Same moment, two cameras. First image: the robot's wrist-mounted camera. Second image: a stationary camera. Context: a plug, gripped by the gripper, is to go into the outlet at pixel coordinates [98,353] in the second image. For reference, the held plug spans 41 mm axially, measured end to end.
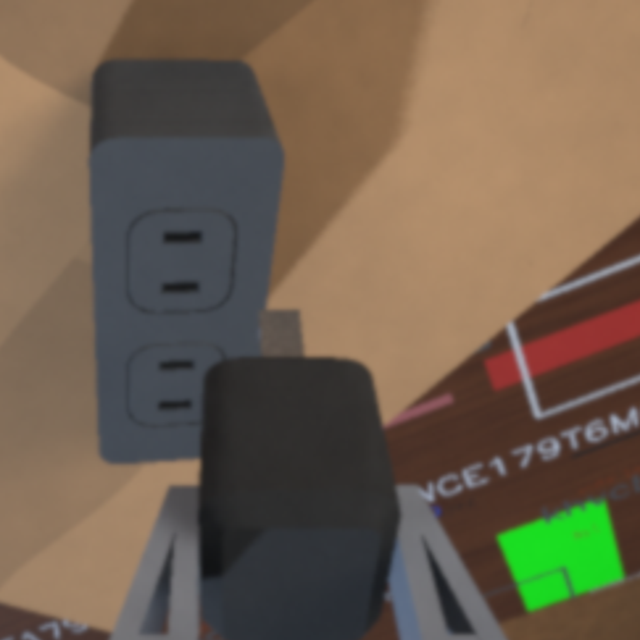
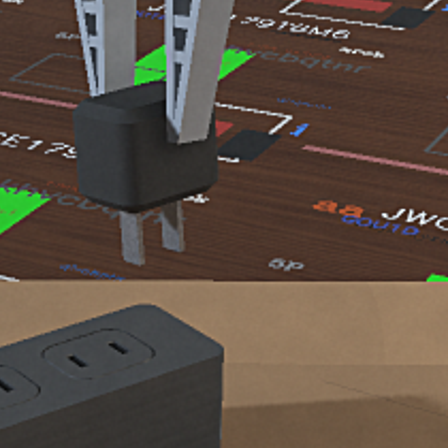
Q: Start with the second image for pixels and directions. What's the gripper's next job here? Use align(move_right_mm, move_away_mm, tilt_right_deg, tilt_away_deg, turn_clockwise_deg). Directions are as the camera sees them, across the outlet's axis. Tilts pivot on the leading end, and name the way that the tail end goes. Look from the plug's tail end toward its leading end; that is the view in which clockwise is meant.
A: align(-13.8, 5.8, 4, -6, 4)
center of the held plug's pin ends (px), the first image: (277, 340)
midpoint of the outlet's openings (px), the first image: (181, 263)
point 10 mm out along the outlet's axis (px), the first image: (186, 297)
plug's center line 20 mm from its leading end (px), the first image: (285, 443)
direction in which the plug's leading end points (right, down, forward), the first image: [0.00, -0.53, 0.85]
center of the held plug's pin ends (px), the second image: (154, 256)
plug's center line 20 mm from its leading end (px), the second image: (148, 178)
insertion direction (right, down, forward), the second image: [0.02, 0.91, 0.41]
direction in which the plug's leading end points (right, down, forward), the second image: [0.09, 0.95, 0.30]
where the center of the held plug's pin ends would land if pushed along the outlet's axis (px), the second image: (153, 364)
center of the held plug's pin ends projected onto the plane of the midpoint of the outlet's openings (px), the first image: (249, 229)
